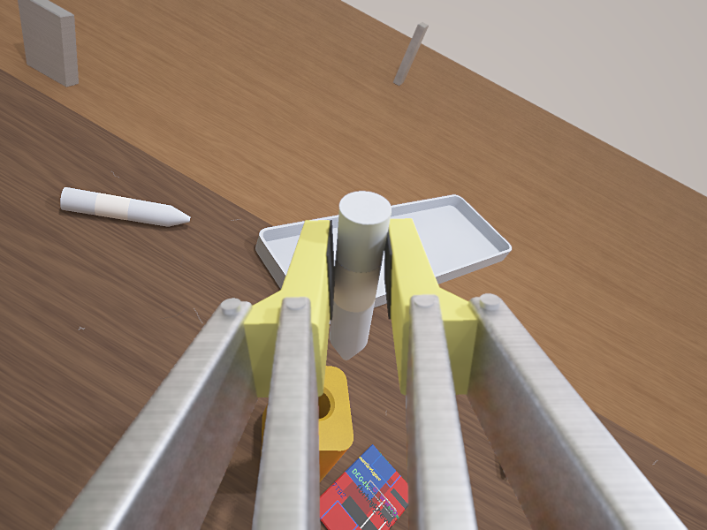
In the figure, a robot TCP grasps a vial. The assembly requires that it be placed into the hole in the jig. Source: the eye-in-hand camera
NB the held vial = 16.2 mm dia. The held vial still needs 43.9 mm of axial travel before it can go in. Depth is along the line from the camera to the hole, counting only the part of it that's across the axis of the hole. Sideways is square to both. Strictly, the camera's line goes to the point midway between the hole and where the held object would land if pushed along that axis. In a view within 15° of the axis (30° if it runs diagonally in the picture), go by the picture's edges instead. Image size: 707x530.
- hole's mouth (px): (316, 401)
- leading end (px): (346, 356)
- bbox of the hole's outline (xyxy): [300, 386, 331, 417]
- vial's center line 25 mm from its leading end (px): (350, 322)
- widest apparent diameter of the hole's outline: 33 px
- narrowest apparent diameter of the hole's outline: 29 px
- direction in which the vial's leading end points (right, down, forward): [-0.08, 0.70, 0.71]
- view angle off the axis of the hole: 32 degrees
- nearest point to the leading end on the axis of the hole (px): (344, 355)
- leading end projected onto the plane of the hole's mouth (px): (317, 402)

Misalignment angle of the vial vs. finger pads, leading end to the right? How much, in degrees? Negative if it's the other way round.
-6

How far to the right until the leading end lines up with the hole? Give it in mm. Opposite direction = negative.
-1

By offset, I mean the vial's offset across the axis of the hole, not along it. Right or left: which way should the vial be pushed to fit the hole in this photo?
It should be pushed to the left.

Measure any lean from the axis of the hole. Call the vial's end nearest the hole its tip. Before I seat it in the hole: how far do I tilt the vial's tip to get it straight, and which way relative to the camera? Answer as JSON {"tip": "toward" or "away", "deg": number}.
{"tip": "toward", "deg": 8}
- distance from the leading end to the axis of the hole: 1 mm
